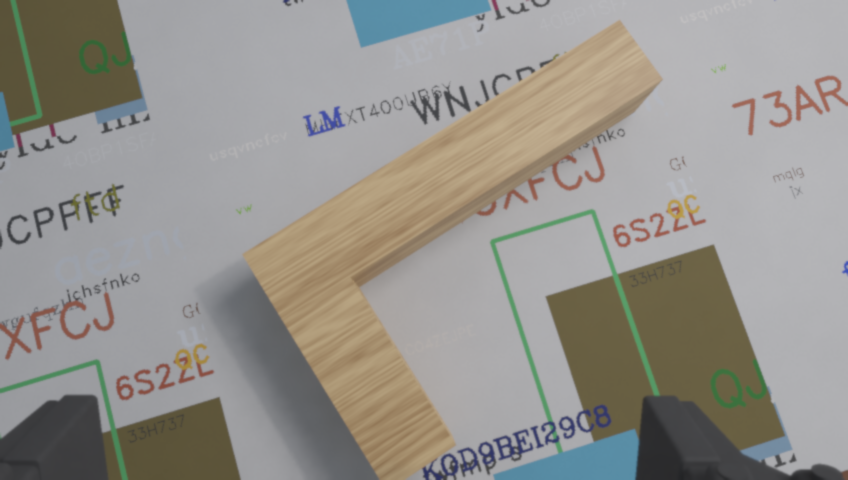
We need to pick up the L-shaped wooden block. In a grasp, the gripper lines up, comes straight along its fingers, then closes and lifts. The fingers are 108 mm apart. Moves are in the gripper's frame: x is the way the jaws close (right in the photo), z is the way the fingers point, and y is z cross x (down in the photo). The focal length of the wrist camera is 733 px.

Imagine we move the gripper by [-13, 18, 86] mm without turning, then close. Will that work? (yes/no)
yes

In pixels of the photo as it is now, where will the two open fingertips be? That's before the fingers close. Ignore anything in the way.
[182, 351] and [517, 352]

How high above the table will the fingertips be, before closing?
22 mm
